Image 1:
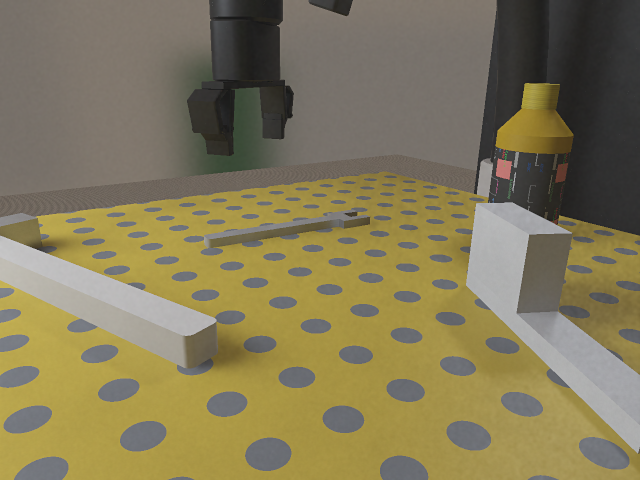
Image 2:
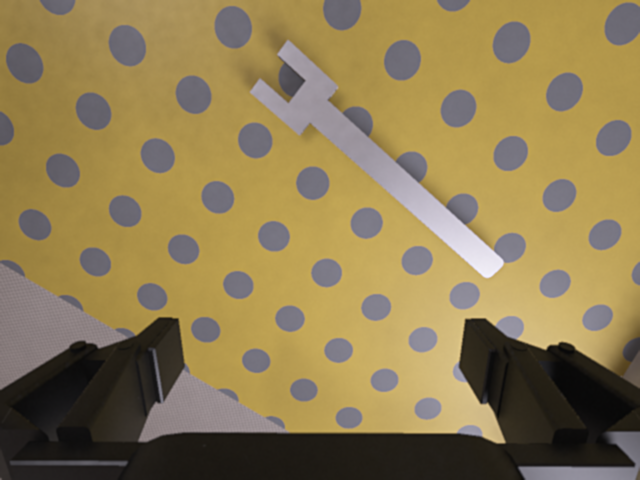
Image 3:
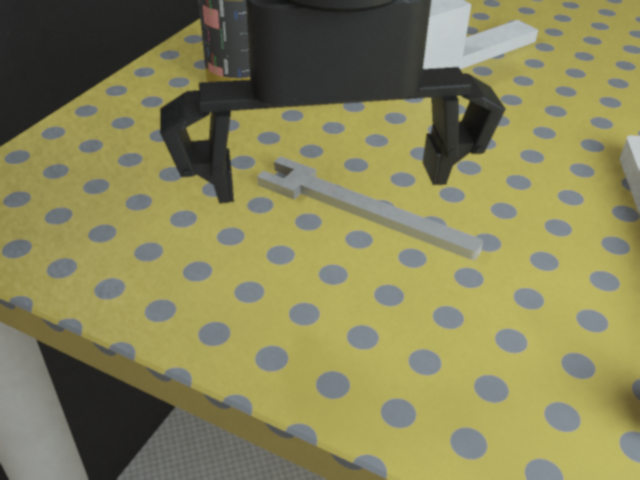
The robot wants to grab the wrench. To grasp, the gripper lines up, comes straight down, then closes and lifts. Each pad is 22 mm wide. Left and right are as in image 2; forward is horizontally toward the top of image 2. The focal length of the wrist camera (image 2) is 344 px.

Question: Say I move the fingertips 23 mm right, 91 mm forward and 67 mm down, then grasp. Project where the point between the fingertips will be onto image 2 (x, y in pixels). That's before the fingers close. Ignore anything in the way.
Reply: (366, 107)

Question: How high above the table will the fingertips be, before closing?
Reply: 5 mm

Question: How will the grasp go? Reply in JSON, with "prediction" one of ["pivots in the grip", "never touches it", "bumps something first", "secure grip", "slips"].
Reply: {"prediction": "bumps something first"}

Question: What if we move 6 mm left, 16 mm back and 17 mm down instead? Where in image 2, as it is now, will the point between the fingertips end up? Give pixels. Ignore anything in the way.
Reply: (308, 352)

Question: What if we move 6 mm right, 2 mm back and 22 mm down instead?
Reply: (334, 319)

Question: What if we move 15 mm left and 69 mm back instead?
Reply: (288, 476)

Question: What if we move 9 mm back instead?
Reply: (321, 362)

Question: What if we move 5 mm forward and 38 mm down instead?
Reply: (321, 290)

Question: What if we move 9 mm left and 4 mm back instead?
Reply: (298, 351)

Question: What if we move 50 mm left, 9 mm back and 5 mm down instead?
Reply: (201, 353)
